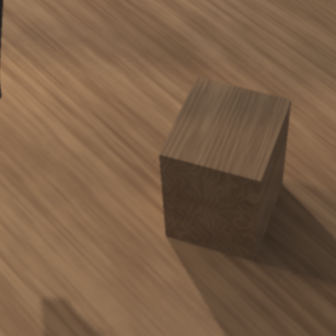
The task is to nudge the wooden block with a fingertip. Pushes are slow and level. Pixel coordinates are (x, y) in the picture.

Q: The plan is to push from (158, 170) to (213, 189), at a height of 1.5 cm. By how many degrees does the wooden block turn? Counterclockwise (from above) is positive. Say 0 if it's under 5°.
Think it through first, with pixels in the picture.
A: In the picture, it goes mostly right.
The center of mass is at (226, 170). Projected to the push's height, it's at (225, 195).
The push's line passes through the center of mass.
Pushing right, through the center of mass, slides it with almost no turn.
Answer: 0
